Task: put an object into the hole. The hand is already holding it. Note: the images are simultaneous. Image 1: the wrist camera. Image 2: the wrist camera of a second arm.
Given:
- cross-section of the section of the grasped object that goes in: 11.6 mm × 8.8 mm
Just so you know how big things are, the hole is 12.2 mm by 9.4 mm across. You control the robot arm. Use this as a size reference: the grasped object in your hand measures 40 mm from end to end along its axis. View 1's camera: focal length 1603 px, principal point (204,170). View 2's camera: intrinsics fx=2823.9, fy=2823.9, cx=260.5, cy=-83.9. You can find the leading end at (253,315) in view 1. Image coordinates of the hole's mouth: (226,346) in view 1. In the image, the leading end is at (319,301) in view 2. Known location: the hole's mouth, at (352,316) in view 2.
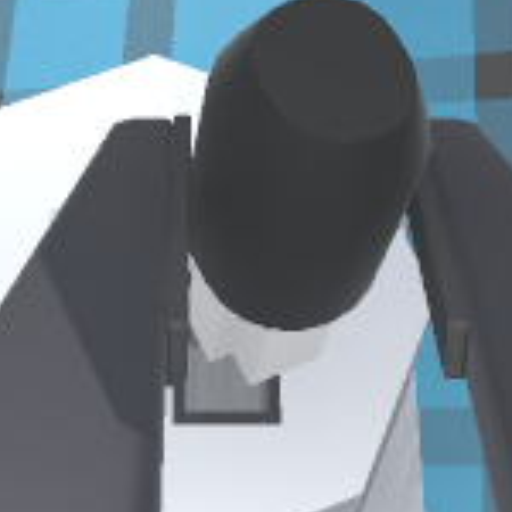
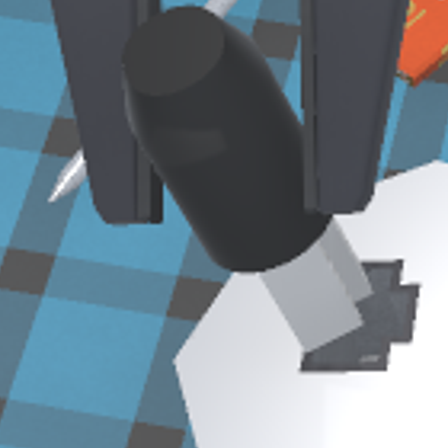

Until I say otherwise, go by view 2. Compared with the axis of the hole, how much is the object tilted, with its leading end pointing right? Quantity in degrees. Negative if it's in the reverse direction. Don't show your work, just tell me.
6
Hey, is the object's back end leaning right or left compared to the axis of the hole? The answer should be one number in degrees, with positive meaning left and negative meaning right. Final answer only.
6
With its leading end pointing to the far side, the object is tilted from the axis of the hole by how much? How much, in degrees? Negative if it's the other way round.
-2
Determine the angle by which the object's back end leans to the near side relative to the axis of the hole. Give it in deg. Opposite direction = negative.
-2
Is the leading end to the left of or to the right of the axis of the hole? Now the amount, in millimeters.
2.6 mm left
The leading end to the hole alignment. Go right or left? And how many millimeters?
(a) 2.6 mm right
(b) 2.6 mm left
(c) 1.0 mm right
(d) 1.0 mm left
a
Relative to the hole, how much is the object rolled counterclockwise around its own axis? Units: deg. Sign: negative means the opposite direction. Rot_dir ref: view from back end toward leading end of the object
26
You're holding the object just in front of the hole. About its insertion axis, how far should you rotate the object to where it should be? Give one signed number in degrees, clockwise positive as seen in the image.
+26°
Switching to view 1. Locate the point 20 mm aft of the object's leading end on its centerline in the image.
(288,208)
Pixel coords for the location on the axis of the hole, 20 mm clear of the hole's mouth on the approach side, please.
(229,247)
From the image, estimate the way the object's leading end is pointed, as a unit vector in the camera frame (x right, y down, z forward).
[-0.11, 0.48, 0.87]
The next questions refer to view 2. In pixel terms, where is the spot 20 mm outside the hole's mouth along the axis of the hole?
(304,193)
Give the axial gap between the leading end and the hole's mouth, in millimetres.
4.1
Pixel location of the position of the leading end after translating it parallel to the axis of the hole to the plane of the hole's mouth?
(329,325)
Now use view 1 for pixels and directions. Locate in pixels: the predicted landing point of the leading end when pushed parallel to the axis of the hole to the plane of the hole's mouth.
(252,333)
